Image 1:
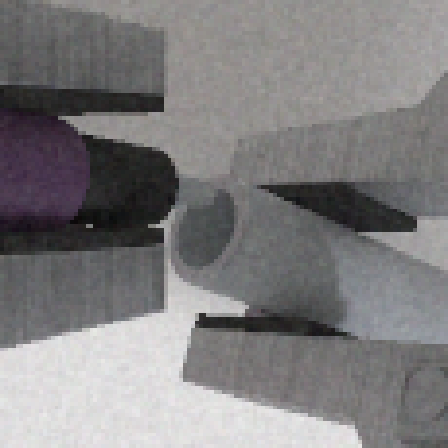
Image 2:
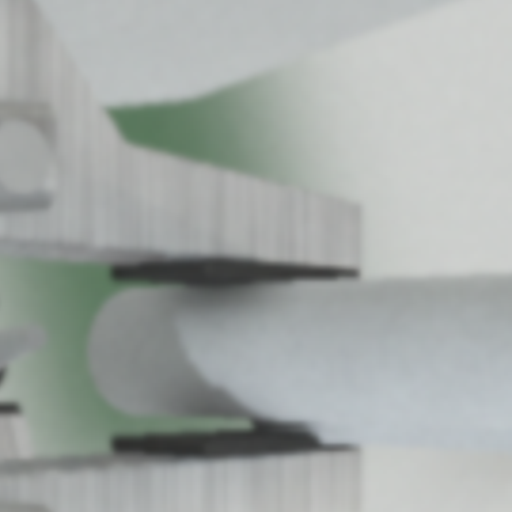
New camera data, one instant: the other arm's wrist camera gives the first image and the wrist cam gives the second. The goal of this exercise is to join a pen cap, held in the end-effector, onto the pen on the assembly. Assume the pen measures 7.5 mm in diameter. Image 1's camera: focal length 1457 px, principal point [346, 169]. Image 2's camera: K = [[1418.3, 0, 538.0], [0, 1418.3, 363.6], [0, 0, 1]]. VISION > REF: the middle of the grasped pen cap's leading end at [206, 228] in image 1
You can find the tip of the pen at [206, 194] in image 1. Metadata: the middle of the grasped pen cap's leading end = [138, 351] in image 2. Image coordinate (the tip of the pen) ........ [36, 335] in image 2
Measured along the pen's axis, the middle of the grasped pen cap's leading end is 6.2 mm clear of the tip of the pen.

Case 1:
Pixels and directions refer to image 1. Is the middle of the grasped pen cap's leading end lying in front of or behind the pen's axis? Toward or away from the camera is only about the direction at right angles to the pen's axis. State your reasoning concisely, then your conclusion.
Image 1: leading end at [206, 228], pen at [206, 194]
Image 2: leading end at [138, 351], pen at [36, 335]
Let g be the gap along the axis, d the offset away from image 1's camera, and s the offset downward in image 1
s ≈ 3.1 mm
In image 1 it looks 0.4 mm out along the axis: 0.66 g - 0.75 d + 0.01 s = 0.4
In image 2 it looks 7.3 mm out along the axis: 0.72 g + 0.68 d - 0.15 s = 7.3
Solving: g = 6.1 mm, d = 4.9 mm
Answer: behind

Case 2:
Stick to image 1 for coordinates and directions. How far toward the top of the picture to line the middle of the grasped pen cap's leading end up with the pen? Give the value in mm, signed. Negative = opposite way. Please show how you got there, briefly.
Leading end at [206, 228], pen at [206, 194]
Gap along the axis ≈ 6.2 mm
Pushed straight on, it lands at [161, 224]
Its miss has a component of 34.4 px toward the bottom of the picture
Scale that way ≈ 11.14 px/mm
Offset = 34.4 / 11.14 = 3.1 mm
Answer: +3.1

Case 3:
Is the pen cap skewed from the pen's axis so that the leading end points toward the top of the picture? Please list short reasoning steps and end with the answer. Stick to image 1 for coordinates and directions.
Leading end at [206, 228]
30 mm back along its center line: [409, 310]
If it were straight, that would be at [384, 243]
The difference has a component of 62.3 px toward the bottom of the picture
At about 9.13 px/mm, that's 62.3 / 9.13 = 6.8 mm
Its tail end leans asin(6.8 / 30) = 13° that way, so its leading end points toward the top of the picture
Answer: yes

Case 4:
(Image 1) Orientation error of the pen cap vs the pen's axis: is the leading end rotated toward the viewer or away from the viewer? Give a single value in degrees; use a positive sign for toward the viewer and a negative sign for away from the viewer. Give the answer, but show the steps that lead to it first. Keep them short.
Leading end at [206, 228]
30 mm back along its center line: [409, 310]
If it were straight, that would be at [384, 243]
The difference has a component of 37.9 px toward the viewer
At about 7.7 px/mm, that's 37.9 / 7.7 = 4.9 mm
Its tail end leans asin(4.9 / 30) = 9° that way, so its leading end points away from the viewer
Answer: -9
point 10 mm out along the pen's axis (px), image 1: [275, 202]
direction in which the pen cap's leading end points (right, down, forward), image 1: [-0.66, -0.32, -0.68]
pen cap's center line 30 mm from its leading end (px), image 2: [403, 350]
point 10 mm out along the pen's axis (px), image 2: [123, 306]
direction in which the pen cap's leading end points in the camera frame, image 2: [-0.82, 0.00, 0.58]
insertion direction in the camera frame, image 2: [-0.87, 0.23, 0.43]
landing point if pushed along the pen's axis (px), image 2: [86, 368]
